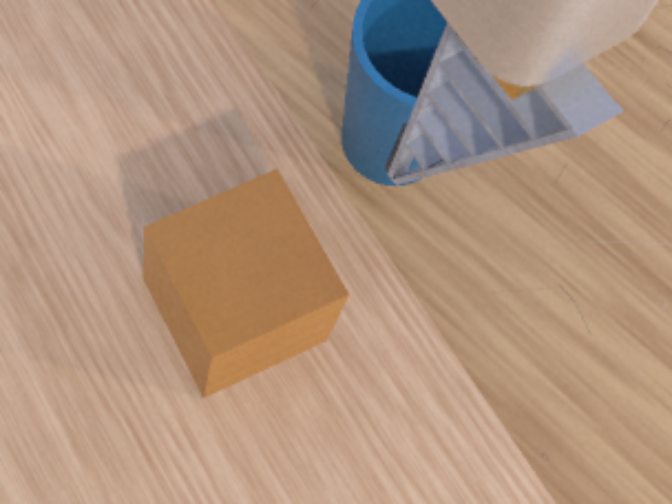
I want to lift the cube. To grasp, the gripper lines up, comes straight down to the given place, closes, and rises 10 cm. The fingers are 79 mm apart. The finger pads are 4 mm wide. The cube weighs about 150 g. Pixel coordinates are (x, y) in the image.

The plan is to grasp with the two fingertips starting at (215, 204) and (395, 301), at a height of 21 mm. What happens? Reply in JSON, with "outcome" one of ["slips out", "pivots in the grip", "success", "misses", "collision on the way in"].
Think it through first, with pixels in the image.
Way in: clear.
The fingers overlap it by 34 mm from their tips.
They meet a corner or a slope.
That's too steep for friction to hold.
Answer: {"outcome": "slips out"}
